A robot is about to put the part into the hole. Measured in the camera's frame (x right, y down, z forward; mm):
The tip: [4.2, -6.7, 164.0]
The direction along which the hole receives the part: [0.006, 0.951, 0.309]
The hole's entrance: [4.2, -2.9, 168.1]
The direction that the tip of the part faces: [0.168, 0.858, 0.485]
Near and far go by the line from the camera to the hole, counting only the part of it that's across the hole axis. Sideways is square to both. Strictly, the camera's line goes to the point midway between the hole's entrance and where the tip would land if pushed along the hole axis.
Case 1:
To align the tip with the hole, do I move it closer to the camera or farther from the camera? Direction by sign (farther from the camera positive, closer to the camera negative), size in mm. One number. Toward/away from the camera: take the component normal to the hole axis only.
+2.8
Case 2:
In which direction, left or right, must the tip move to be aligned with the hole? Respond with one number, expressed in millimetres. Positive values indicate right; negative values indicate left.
-0.1
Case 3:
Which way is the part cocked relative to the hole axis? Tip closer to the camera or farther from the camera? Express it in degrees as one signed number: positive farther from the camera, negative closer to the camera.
+12
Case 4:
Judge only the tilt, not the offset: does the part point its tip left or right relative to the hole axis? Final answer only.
right
